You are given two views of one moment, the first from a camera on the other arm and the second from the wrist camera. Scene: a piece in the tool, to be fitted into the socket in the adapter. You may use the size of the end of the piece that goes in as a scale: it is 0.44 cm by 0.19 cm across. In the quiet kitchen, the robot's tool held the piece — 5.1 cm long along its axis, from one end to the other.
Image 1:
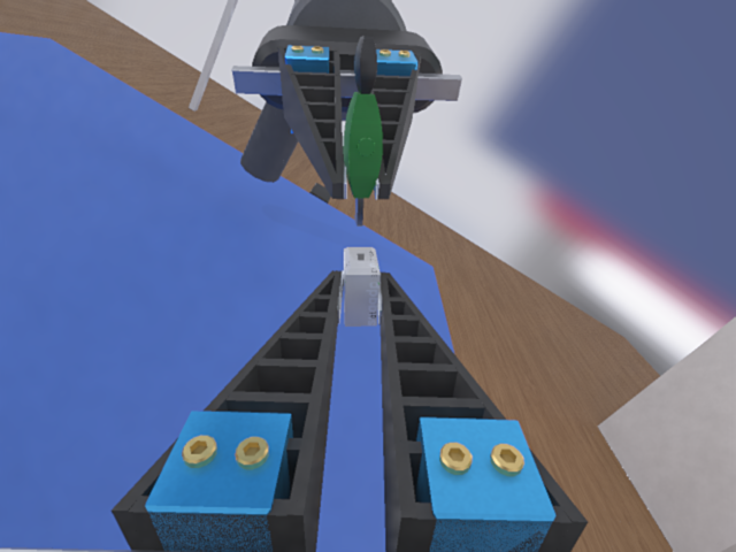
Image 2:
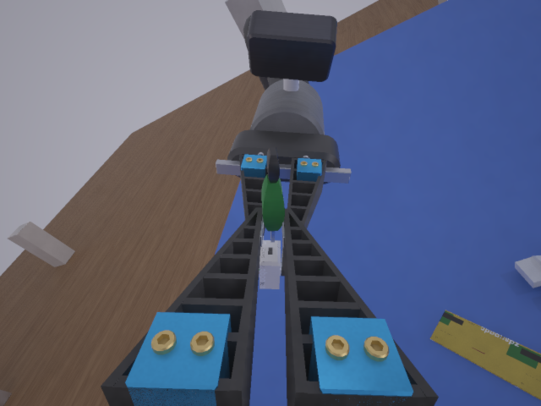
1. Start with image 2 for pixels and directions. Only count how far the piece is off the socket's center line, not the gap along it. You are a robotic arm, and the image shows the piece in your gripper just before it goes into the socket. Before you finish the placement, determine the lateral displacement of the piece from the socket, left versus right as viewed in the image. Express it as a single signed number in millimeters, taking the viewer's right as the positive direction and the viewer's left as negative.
+1.0 mm
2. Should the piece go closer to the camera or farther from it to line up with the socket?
Farther
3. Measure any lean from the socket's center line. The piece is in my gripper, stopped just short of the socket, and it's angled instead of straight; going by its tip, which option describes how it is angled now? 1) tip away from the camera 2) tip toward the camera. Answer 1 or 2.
1
